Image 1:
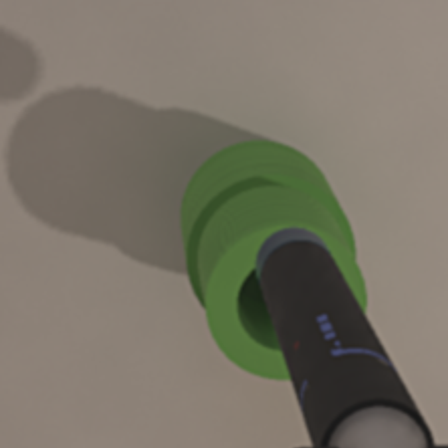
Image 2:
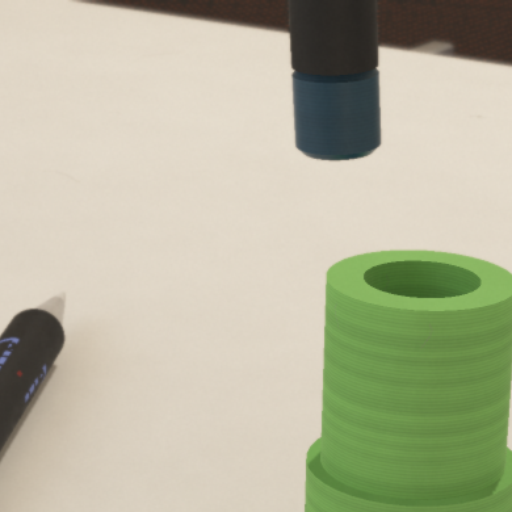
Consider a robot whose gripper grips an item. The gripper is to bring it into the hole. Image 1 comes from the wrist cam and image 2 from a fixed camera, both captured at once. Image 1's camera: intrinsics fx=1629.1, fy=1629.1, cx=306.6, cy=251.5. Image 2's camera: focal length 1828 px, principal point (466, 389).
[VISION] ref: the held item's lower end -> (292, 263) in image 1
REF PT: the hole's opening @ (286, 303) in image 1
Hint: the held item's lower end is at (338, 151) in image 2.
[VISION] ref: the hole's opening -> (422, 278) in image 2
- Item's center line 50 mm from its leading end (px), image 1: (331, 351)
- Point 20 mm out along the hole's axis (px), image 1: (299, 344)
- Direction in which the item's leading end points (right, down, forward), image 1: [-0.10, -0.20, 0.97]
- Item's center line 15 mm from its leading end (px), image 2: (334, 37)
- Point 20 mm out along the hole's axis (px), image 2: (429, 134)
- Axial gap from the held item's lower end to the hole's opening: 17.6 mm
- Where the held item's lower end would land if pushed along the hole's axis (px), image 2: (334, 278)
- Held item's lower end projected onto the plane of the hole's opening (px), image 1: (281, 232)

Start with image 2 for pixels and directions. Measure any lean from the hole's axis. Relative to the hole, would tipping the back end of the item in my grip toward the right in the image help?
Yes

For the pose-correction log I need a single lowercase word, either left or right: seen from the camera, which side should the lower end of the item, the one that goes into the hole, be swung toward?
left

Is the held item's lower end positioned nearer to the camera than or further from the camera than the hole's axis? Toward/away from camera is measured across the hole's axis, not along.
Nearer
